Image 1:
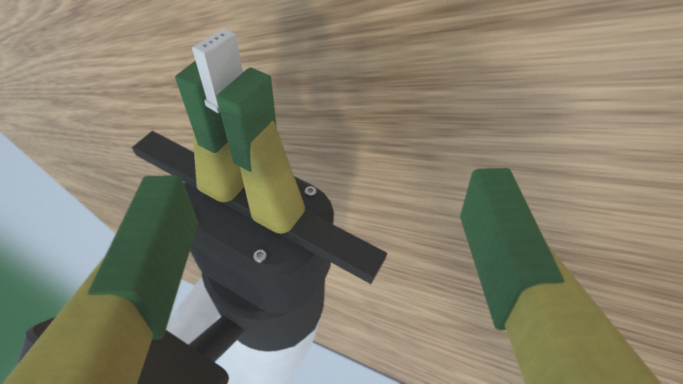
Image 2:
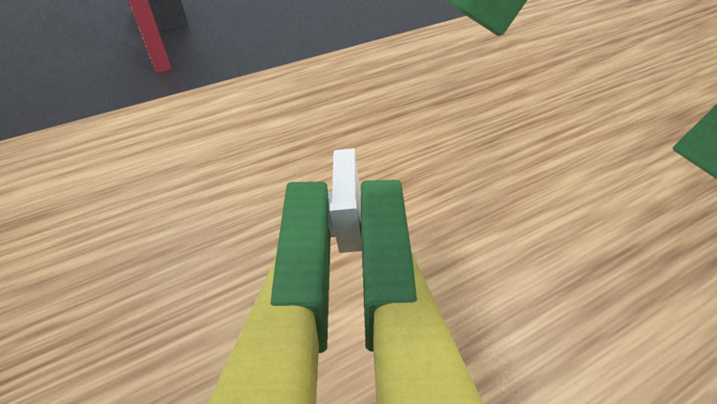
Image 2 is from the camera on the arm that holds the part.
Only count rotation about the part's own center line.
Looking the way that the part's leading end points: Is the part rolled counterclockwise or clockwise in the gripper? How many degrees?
5.9 degrees counterclockwise
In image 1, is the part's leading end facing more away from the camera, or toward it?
Toward
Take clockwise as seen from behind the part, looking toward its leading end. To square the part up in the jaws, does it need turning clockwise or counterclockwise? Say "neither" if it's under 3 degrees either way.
Clockwise
